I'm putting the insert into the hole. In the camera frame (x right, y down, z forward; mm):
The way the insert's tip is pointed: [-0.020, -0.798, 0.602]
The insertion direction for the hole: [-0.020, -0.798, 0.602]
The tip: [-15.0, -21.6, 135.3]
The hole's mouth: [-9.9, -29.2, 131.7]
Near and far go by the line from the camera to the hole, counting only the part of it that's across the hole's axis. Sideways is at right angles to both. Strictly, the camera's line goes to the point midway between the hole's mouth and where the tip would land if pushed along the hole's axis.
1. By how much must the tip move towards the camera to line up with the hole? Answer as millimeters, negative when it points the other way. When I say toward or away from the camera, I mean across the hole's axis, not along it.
+8
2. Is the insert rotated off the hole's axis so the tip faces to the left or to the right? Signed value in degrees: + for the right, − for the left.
0.0
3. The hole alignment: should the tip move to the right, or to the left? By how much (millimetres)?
right, 4 mm
